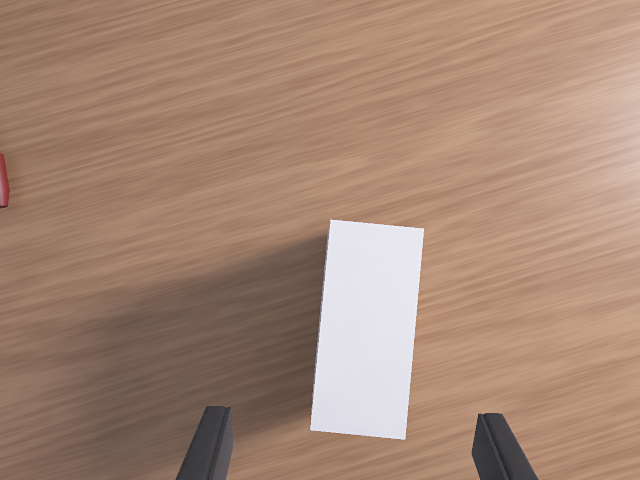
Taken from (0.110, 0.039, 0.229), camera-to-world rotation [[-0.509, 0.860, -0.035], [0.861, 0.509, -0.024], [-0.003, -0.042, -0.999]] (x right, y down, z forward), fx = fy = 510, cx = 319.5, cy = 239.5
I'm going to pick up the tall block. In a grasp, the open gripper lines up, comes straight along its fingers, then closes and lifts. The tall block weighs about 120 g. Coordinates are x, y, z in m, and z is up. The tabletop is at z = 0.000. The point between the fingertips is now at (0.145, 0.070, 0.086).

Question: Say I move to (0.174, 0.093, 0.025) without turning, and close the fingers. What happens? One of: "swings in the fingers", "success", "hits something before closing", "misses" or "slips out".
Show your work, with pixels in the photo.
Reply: Open fingertips: (272, 472) and (443, 477)
Their height above the table: 0.025 m
Way in: clear.
Between the pads: nothing. They close 0.024 m to the side of it.
Answer: misses

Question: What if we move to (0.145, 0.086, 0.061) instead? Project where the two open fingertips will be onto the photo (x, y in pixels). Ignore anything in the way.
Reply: (287, 427) and (494, 433)

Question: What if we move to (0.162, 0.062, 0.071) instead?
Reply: (190, 445) and (410, 451)

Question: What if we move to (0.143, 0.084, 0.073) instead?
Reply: (285, 430) and (508, 435)

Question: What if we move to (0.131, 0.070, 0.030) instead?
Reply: (276, 347) and (449, 352)

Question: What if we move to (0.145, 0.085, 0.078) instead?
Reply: (279, 444) and (510, 450)
